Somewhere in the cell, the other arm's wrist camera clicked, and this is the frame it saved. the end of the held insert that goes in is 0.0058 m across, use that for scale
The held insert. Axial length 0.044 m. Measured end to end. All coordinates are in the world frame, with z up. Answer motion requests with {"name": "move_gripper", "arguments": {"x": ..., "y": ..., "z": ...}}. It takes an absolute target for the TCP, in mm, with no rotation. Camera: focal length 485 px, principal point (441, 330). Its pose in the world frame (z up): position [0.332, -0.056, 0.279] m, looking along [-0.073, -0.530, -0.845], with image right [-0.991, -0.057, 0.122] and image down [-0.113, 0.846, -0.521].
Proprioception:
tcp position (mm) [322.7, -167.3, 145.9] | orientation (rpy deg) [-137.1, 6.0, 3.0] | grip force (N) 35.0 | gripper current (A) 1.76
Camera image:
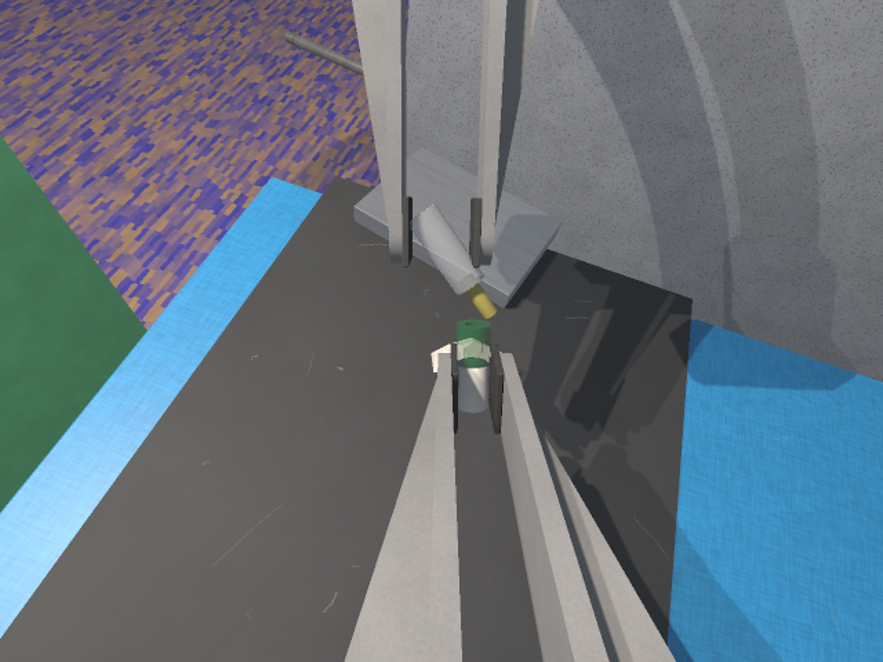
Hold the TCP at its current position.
{"name": "move_gripper", "arguments": {"x": 322.7, "y": -167.3, "z": 145.9}}
